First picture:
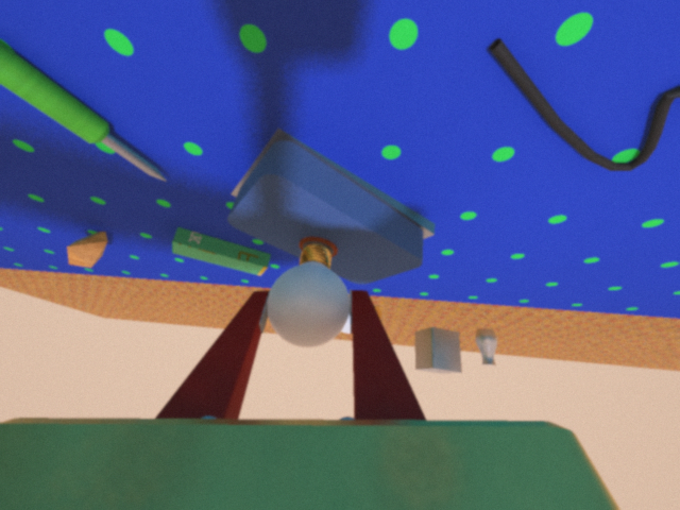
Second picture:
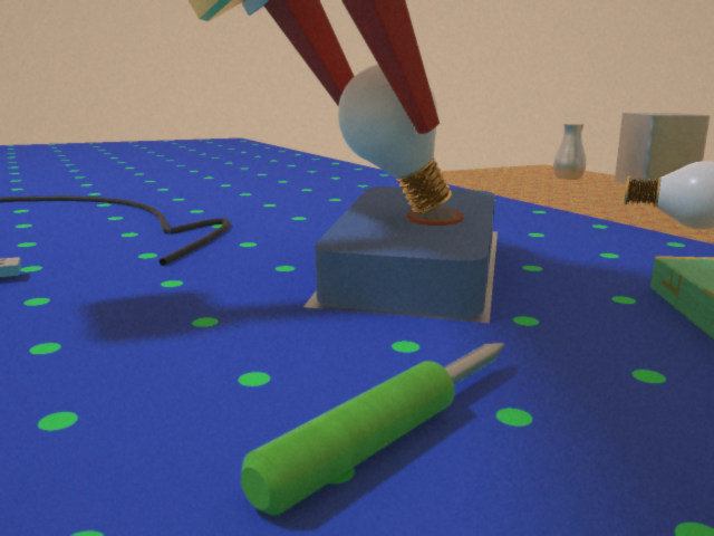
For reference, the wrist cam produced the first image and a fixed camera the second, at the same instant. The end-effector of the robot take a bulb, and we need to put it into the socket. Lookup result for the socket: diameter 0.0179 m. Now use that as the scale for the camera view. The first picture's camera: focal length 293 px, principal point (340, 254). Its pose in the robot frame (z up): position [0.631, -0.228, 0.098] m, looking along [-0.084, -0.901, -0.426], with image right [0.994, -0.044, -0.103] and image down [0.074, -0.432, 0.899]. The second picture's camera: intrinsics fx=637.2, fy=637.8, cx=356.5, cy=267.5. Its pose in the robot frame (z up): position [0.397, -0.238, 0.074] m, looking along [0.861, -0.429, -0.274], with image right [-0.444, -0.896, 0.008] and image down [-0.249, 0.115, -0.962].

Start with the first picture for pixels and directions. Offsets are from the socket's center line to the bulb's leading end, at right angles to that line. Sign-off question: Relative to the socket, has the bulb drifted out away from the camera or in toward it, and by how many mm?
In toward the camera, 1.1 mm
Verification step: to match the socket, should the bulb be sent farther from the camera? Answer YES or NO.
YES
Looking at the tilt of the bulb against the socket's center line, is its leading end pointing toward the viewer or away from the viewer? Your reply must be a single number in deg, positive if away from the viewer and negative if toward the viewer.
28
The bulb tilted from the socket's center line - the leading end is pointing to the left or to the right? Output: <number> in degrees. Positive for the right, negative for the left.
-3
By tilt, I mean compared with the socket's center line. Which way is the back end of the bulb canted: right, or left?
It's canted right.
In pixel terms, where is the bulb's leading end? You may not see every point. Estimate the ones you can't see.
(316, 255)
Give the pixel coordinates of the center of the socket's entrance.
(317, 249)
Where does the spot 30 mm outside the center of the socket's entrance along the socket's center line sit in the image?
(306, 299)
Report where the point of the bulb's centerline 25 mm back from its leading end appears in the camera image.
(312, 285)
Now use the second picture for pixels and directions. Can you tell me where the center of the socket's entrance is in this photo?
(435, 214)
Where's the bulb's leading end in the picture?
(432, 202)
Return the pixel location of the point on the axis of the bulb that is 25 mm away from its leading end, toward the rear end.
(404, 147)
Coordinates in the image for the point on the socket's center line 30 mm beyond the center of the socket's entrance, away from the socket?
(437, 137)
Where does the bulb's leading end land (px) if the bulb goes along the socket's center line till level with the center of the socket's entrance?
(432, 214)
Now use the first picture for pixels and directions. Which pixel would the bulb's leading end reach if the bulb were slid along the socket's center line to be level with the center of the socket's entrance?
(317, 248)
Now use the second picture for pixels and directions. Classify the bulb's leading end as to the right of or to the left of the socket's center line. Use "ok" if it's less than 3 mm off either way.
ok
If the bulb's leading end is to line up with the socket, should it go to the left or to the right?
right
